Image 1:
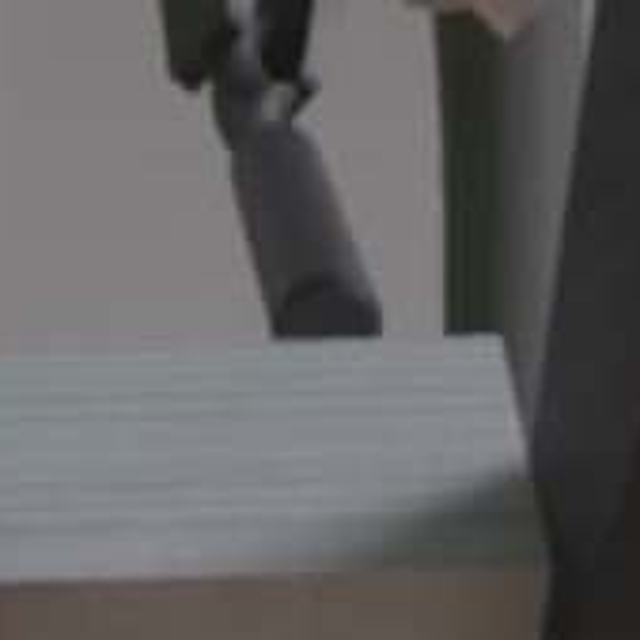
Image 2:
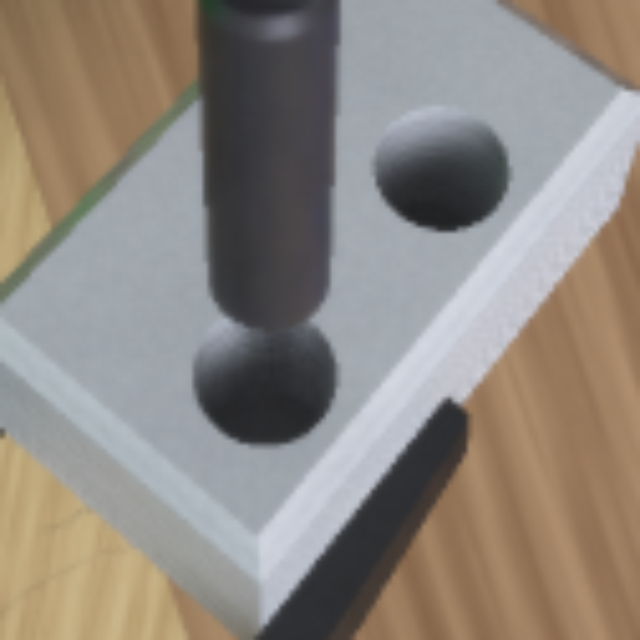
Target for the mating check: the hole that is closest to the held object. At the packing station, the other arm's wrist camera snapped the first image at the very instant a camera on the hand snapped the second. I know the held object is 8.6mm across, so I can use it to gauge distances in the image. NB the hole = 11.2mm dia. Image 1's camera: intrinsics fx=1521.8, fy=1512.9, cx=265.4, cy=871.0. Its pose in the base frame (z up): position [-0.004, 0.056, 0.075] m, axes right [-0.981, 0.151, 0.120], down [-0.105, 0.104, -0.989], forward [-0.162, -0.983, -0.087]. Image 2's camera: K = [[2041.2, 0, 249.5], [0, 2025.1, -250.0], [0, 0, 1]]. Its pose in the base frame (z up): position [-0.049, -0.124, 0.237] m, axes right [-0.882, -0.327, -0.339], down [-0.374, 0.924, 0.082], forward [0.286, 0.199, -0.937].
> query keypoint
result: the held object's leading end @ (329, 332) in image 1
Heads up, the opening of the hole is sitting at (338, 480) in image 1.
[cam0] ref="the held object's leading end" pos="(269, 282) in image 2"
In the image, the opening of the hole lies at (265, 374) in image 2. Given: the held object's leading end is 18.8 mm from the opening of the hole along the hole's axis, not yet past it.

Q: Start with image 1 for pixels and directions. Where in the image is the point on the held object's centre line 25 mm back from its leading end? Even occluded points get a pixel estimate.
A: (288, 208)

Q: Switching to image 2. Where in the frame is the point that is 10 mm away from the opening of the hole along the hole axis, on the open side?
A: (265, 326)

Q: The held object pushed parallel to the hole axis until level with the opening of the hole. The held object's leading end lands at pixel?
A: (268, 376)

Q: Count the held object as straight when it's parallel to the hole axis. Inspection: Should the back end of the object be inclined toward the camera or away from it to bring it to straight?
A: The back end should be inclined 7.9° toward the camera.

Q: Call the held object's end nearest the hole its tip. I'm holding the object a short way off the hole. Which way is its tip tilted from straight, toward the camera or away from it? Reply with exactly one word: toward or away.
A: toward

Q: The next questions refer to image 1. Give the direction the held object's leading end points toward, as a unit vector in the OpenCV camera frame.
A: [0.11, 0.69, -0.71]

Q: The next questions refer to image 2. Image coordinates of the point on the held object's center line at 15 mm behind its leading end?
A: (268, 163)

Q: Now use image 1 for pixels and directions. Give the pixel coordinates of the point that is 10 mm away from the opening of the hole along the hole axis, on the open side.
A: (331, 397)

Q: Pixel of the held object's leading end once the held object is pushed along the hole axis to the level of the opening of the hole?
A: (343, 481)
